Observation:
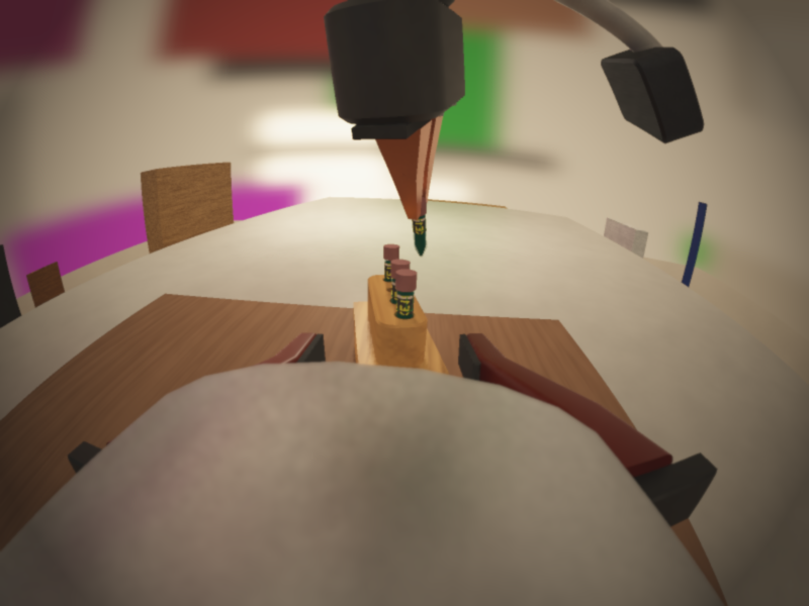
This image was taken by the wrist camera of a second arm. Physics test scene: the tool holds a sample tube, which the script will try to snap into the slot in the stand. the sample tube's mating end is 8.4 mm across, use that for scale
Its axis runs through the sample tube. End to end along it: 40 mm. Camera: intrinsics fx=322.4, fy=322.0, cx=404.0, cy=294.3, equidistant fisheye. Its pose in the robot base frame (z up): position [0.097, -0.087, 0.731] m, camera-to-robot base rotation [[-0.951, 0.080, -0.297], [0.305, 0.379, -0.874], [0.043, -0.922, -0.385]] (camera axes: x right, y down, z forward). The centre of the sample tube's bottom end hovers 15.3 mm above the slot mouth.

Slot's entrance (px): [394, 289]
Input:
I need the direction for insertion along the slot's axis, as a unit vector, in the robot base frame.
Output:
[0.00, 0.00, -1.00]
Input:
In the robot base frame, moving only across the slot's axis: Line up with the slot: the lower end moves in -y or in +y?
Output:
+y
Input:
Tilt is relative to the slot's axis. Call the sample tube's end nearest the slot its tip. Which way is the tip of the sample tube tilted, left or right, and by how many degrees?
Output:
Right, 6.4 degrees
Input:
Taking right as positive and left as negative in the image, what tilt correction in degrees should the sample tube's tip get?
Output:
-6.4°
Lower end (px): [421, 256]
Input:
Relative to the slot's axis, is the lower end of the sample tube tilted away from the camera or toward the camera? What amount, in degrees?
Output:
Away, 19.3°
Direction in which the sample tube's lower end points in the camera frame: [0.08, 0.74, 0.66]
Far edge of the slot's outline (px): [394, 286]
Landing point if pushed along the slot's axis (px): [419, 278]
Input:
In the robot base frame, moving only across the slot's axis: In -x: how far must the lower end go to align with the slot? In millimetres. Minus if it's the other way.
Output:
-21.6
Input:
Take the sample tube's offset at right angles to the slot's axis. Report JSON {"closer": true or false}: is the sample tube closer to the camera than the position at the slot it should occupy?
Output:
{"closer": false}
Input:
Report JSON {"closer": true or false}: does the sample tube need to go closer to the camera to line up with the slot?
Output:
{"closer": true}
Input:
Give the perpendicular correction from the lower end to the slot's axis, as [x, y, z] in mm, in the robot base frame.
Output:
[21.6, 15.1, 0.0]
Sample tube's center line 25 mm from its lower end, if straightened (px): [423, 217]
